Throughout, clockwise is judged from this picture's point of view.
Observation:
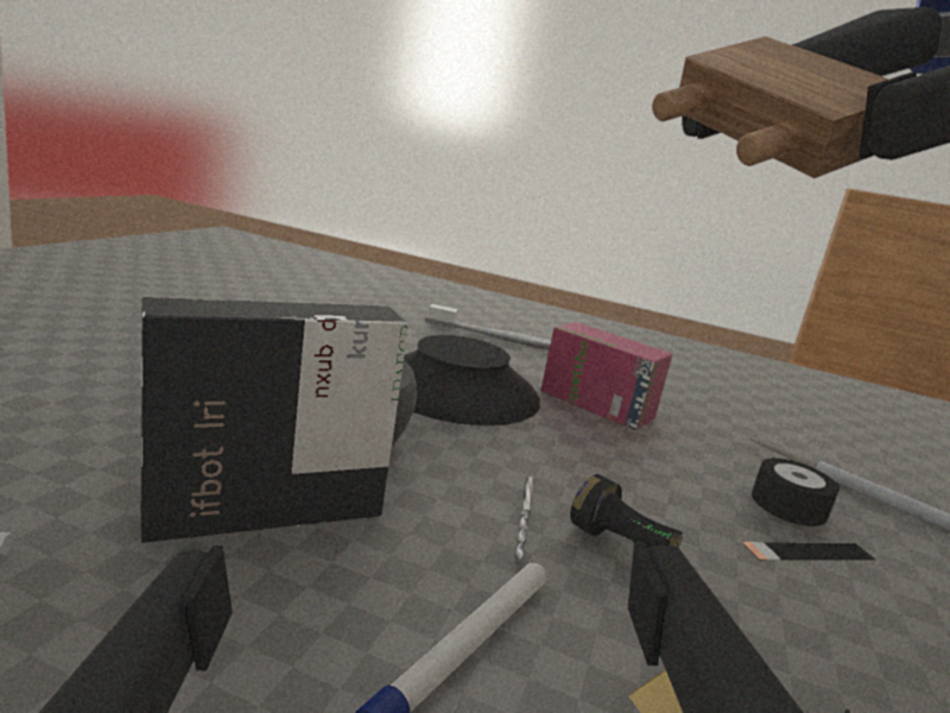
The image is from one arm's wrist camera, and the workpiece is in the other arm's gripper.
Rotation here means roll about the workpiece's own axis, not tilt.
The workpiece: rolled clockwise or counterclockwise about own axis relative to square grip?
clockwise
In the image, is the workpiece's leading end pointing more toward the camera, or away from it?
toward
